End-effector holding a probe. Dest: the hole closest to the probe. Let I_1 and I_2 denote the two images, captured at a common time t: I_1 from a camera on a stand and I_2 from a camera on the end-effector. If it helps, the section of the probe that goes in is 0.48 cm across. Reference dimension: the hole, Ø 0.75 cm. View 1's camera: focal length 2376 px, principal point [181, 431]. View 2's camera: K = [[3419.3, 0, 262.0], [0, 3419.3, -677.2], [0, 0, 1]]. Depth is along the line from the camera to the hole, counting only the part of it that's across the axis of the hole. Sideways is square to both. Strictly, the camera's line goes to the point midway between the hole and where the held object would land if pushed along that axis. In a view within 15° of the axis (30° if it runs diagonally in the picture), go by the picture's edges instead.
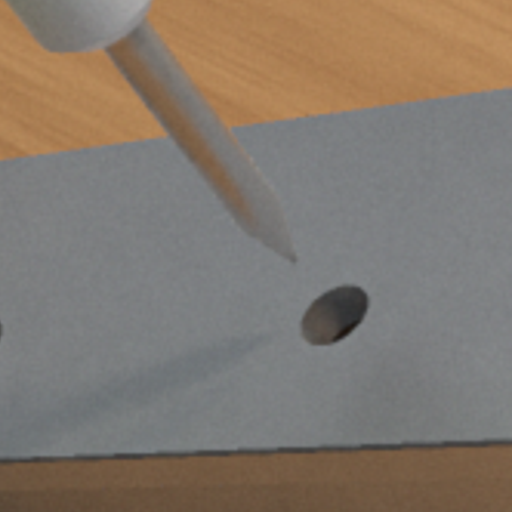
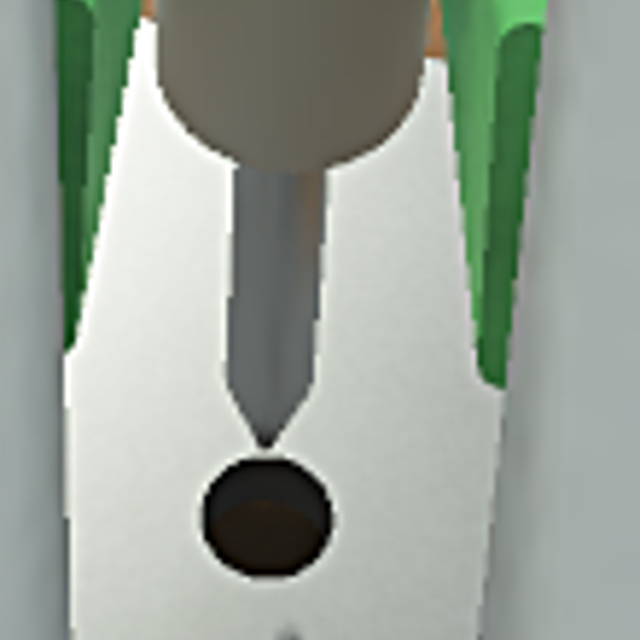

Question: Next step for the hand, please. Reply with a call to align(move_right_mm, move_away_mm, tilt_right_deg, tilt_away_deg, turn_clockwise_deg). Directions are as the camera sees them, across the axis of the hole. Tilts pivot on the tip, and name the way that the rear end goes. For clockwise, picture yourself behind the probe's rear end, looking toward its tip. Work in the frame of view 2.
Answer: align(0.4, 0.1, 0, 0, 0)
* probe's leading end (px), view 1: [294, 260]
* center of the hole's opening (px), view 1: [334, 315]
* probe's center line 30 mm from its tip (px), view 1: [129, 40]
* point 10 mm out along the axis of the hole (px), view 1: [283, 249]
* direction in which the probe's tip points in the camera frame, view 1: [0.51, 0.59, 0.63]
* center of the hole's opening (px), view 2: [267, 517]
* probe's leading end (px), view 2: [265, 445]
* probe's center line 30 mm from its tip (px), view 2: [284, 122]
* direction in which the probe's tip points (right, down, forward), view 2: [-0.03, 0.74, 0.67]
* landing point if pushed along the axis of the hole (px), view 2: [260, 518]
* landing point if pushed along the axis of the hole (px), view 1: [334, 312]
